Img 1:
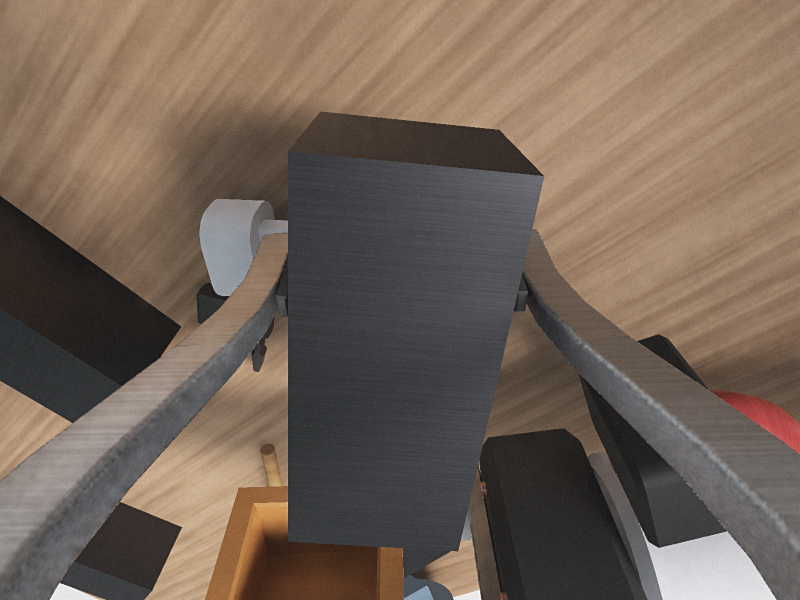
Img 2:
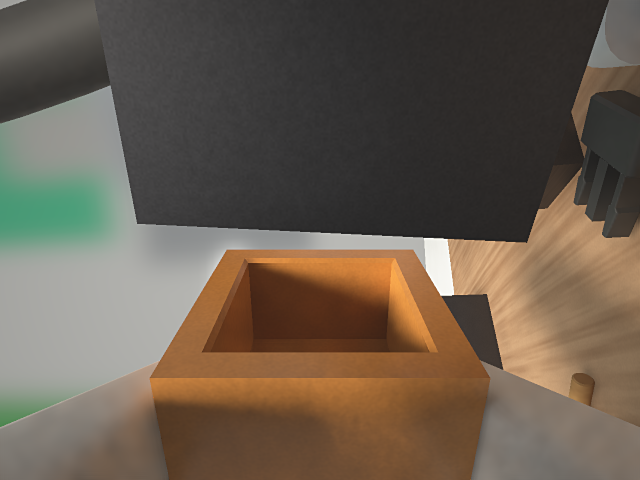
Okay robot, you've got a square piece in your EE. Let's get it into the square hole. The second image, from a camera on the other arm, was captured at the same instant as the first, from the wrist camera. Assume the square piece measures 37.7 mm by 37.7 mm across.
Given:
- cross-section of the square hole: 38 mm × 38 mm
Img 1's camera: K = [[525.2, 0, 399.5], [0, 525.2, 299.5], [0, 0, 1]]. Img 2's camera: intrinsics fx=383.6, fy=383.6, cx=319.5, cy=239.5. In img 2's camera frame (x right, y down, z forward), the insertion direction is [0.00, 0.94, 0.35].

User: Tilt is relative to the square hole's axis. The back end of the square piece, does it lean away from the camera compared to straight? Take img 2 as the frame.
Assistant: No
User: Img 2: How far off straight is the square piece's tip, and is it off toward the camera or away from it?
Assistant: 7°, away from the camera
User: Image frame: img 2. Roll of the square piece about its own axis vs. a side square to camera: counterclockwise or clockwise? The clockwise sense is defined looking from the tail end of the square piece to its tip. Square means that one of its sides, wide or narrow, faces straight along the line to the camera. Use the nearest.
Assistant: counterclockwise
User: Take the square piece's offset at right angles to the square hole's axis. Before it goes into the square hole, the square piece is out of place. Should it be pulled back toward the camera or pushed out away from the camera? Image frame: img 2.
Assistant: Pushed out
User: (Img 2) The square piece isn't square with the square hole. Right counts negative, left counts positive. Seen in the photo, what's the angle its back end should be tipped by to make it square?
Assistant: 3°
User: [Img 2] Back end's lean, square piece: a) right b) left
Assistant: a
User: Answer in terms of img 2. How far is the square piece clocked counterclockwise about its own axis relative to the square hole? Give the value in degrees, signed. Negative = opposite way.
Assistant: -1
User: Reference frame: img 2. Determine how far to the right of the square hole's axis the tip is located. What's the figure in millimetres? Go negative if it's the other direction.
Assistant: 1.8
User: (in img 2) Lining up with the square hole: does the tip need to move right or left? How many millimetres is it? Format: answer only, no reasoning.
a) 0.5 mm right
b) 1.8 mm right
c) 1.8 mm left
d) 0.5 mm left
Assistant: c
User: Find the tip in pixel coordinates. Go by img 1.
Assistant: [376, 480]
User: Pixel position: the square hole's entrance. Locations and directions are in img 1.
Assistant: [309, 561]
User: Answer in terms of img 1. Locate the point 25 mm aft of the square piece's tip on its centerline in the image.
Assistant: [384, 402]
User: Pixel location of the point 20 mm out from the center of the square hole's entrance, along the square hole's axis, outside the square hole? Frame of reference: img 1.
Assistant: [300, 514]
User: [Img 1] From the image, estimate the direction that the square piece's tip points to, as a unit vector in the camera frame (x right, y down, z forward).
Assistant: [-0.10, 0.88, 0.47]
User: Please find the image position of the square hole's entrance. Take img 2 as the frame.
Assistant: [320, 294]
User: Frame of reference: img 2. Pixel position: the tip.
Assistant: [330, 173]
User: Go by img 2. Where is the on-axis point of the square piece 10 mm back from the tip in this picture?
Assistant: [335, 97]
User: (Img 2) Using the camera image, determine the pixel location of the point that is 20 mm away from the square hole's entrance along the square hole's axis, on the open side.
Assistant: [320, 205]
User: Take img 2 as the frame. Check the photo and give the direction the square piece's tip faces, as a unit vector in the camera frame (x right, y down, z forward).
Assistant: [-0.05, 0.88, 0.46]
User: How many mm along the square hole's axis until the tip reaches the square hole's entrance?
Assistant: 30.4 mm
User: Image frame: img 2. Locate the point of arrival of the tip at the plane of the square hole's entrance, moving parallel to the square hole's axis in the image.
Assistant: [329, 353]
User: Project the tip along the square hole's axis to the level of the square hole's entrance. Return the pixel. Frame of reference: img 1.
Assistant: [381, 554]
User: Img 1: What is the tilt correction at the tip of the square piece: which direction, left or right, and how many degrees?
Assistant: Right, 7°
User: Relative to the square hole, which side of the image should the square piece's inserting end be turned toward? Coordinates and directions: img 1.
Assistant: Right
